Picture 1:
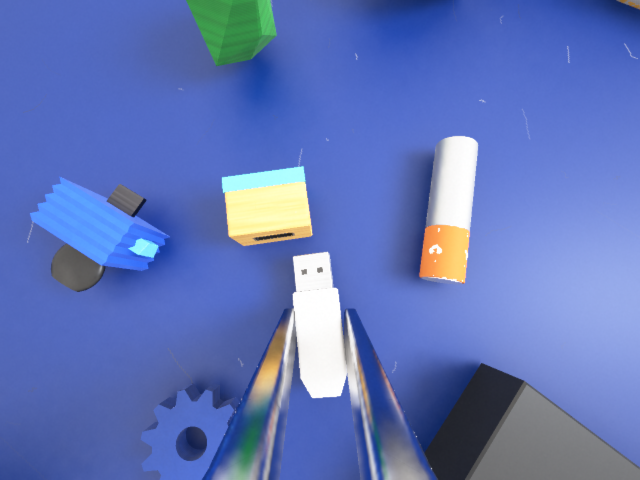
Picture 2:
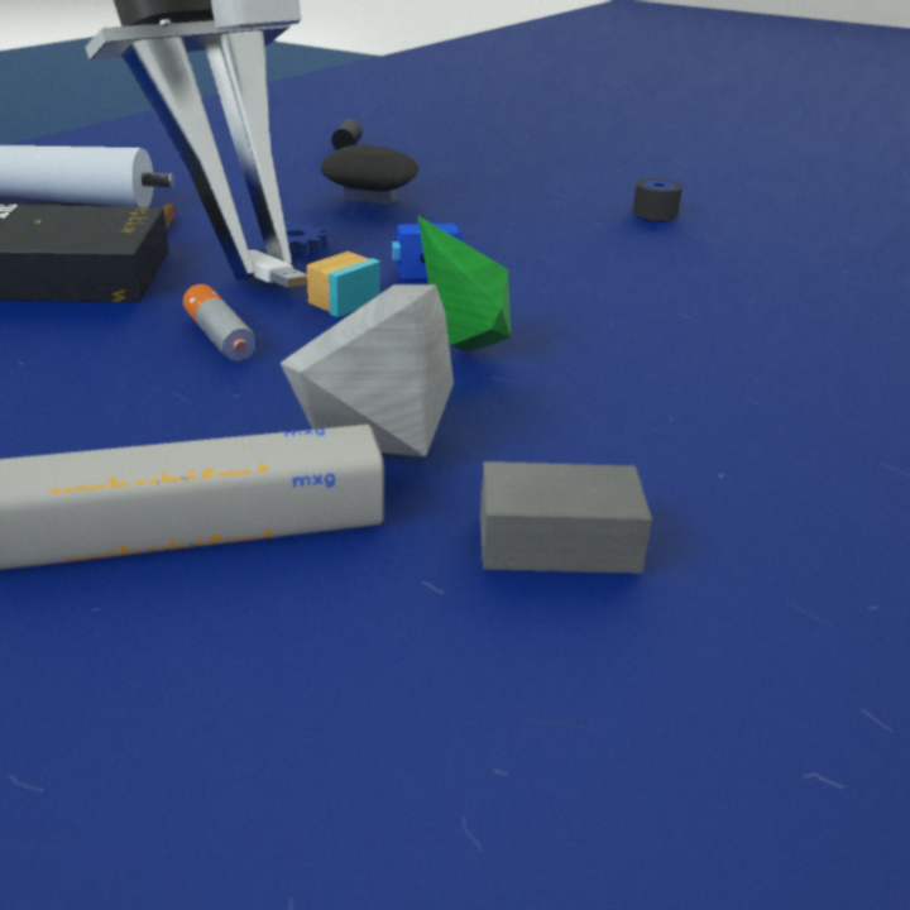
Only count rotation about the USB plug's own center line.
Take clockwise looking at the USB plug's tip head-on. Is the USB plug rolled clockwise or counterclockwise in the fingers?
clockwise
